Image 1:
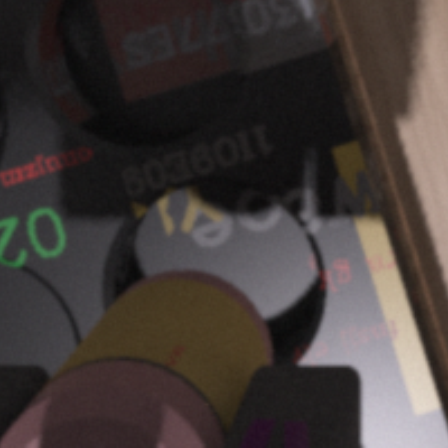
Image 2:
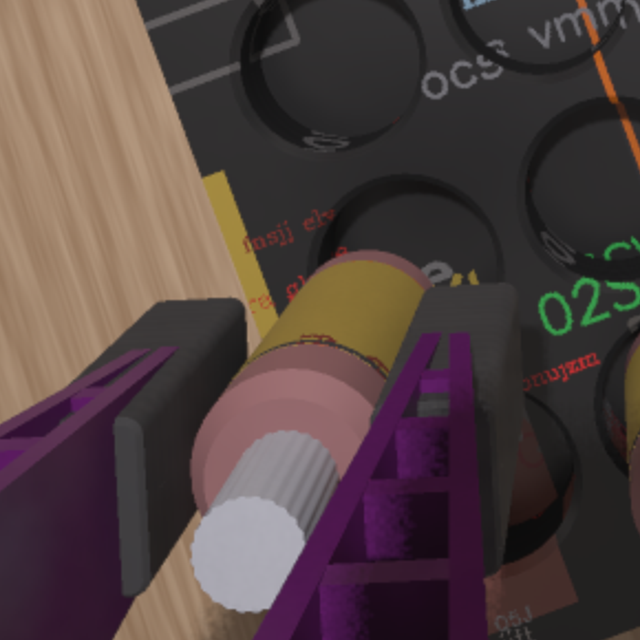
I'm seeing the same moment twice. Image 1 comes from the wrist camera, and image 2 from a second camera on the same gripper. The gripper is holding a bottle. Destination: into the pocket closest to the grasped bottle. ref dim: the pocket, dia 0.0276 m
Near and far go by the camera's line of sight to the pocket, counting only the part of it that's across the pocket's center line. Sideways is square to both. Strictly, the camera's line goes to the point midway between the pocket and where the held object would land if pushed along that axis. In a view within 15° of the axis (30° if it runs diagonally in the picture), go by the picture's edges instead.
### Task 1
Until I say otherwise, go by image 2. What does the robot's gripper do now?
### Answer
It's lined up and straight, so push it straight in.
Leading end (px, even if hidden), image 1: (186, 352)
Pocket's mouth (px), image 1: (214, 288)
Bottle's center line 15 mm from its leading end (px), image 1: (159, 400)
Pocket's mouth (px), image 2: (405, 272)
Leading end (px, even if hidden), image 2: (371, 321)
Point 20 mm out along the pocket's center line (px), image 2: (380, 322)
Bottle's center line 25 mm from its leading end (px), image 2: (325, 409)
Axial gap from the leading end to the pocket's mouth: 21.9 mm
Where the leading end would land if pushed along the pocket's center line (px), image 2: (400, 267)
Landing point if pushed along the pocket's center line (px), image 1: (219, 295)
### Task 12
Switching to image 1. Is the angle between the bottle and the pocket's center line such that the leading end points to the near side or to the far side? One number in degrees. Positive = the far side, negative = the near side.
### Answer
0
